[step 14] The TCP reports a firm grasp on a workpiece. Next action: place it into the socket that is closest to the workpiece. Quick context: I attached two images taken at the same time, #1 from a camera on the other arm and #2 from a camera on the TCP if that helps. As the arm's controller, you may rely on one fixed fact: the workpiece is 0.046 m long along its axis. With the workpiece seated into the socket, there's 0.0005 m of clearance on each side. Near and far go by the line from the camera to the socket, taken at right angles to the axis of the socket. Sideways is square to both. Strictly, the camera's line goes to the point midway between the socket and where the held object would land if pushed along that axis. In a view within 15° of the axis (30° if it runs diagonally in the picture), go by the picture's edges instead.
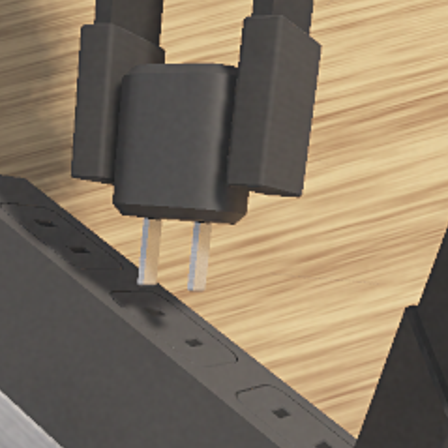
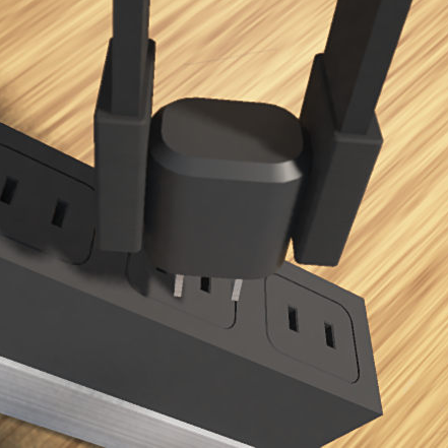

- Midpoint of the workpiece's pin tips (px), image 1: (171, 288)
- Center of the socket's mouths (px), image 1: (175, 326)
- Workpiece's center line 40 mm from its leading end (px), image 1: (189, 102)
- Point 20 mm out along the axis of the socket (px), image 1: (217, 257)
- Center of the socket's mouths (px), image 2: (184, 269)
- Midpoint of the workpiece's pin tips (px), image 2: (205, 287)
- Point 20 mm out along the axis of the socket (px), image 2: (231, 225)
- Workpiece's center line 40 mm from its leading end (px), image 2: (227, 155)
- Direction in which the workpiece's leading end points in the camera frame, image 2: [-0.08, 0.73, 0.68]
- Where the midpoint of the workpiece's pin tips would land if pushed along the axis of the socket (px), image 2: (179, 310)
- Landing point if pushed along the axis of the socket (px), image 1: (147, 328)

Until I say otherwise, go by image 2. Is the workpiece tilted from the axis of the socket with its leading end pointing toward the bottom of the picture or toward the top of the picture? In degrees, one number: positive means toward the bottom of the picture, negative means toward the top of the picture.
23

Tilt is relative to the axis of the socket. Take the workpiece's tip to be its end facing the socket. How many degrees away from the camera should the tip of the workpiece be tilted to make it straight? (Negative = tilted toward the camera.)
-16°

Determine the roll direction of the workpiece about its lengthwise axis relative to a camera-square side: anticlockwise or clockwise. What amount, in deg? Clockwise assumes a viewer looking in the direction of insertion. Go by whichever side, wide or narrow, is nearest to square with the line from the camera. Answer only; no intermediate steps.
Anticlockwise, 7°

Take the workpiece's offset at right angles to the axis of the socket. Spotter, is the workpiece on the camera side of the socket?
Yes

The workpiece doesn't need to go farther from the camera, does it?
Yes, it does.

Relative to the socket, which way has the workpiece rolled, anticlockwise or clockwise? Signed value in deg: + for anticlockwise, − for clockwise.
2

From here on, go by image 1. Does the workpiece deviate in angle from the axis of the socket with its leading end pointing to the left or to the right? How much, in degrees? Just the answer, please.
Right, 25°
